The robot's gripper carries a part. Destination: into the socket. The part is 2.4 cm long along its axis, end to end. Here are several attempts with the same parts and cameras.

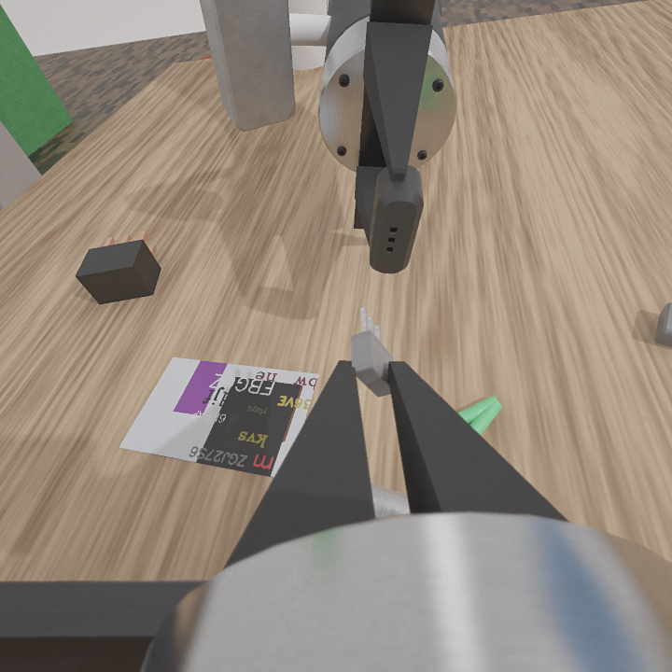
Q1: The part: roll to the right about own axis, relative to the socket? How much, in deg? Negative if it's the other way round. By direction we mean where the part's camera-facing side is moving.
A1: -31.1

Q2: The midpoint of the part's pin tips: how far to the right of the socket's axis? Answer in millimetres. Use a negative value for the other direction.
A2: -7

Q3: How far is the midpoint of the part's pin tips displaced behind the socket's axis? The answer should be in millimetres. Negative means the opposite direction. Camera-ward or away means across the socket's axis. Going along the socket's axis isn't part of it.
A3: -7

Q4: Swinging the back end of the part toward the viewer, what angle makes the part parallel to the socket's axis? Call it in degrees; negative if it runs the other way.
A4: -5.0

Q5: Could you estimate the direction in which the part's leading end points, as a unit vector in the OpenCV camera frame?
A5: [-0.01, -0.81, 0.59]

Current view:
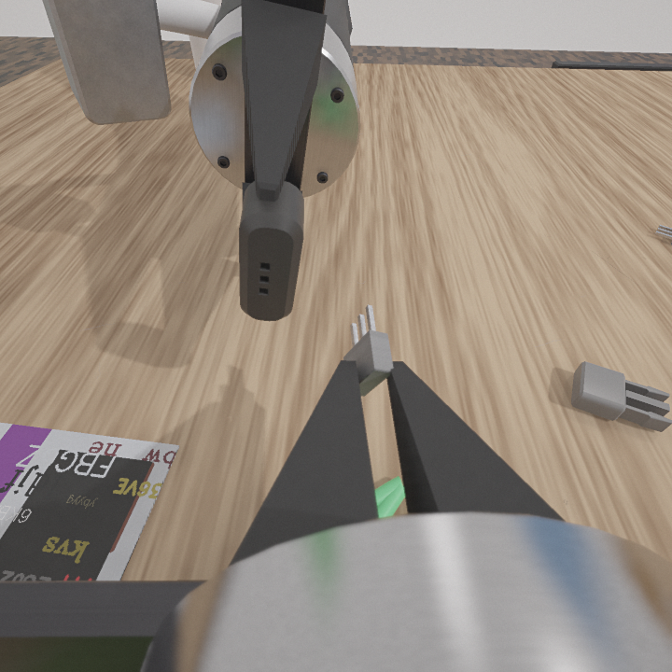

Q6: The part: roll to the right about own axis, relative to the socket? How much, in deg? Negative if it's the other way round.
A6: 14.8

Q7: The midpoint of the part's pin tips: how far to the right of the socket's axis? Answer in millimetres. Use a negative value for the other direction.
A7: 28

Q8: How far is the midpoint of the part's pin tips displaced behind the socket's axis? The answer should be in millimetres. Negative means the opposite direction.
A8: 15

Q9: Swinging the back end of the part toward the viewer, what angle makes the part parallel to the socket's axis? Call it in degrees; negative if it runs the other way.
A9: 1.9

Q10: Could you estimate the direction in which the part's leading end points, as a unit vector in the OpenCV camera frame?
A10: [-0.07, -0.84, 0.53]

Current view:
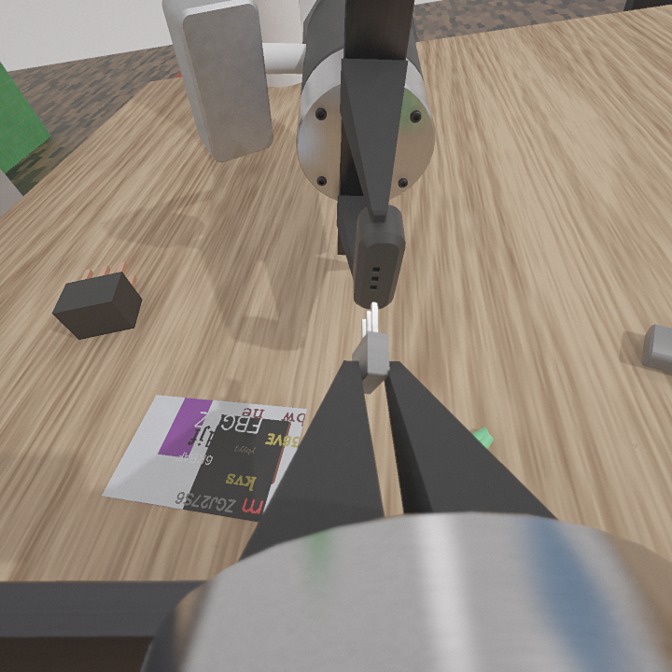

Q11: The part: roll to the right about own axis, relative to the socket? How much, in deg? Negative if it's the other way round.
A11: 12.2

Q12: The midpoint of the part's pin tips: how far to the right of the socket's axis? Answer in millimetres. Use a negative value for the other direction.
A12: -3

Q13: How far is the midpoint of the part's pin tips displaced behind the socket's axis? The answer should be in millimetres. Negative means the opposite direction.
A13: -14

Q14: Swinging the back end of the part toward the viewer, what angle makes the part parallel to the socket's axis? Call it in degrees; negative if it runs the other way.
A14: 4.6

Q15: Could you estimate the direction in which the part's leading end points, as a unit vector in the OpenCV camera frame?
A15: [0.02, -0.89, 0.45]

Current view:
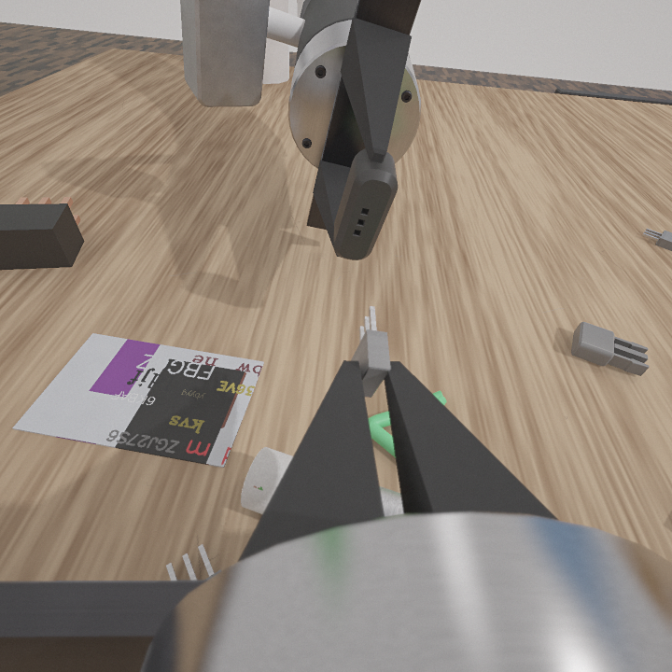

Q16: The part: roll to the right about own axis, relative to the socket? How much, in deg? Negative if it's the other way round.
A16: 0.0

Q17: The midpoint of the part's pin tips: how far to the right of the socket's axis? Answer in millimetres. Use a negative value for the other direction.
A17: 0

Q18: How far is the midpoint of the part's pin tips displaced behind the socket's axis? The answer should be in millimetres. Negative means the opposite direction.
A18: 0

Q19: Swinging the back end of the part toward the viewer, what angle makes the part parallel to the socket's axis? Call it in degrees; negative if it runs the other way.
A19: -0.5

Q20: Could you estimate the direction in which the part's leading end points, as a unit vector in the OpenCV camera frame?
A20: [-0.01, -0.81, 0.59]

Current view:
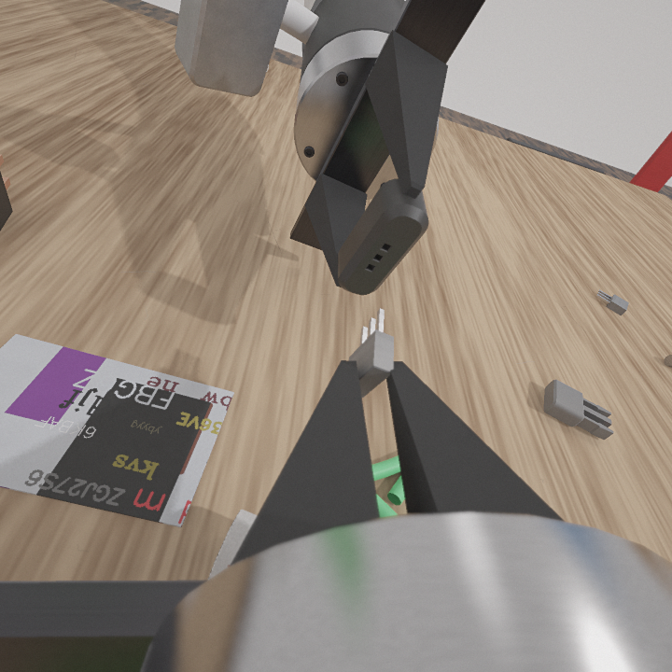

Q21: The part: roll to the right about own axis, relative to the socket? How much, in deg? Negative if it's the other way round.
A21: -0.1

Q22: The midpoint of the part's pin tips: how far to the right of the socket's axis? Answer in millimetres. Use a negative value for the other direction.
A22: -3

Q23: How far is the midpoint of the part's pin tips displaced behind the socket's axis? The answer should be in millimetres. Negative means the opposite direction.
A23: 5

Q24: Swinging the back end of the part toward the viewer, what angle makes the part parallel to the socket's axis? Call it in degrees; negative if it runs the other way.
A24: -2.9

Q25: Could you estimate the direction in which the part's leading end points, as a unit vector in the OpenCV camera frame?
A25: [0.10, -0.78, 0.61]
